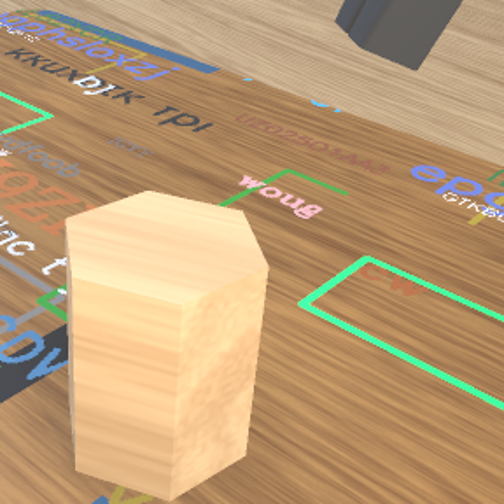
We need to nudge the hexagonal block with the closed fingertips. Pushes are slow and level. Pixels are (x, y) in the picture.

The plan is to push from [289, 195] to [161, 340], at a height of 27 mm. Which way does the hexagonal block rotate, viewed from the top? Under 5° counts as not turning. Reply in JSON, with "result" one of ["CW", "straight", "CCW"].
{"result": "CW"}
